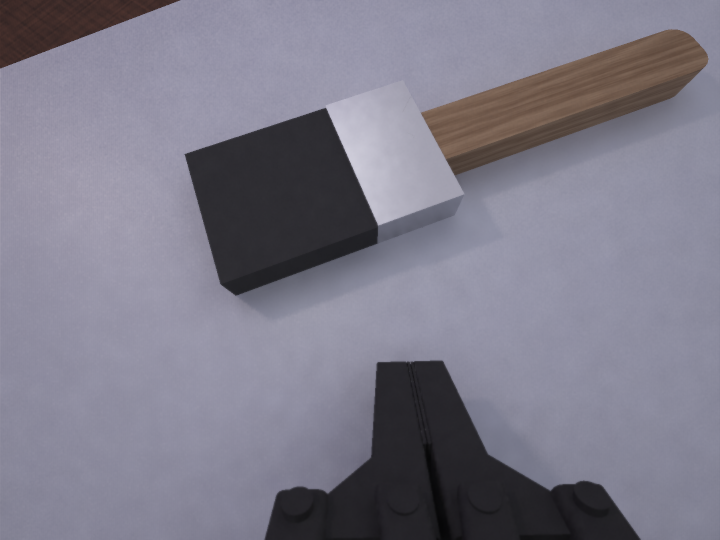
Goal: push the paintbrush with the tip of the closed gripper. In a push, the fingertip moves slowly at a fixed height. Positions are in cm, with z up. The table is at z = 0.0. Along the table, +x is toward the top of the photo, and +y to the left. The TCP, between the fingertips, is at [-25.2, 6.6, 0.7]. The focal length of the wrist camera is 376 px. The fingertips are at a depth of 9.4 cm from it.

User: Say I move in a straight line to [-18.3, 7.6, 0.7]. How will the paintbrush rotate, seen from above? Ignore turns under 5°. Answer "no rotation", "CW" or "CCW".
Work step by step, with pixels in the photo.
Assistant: The push goes from [409, 395] to [367, 160].
In the photo, it goes mostly up.
The center of mass is at [419, 151].
The push's line passes left of the center of mass.
Pushing up, left of the center of mass, turns it clockwise.
Answer: CW
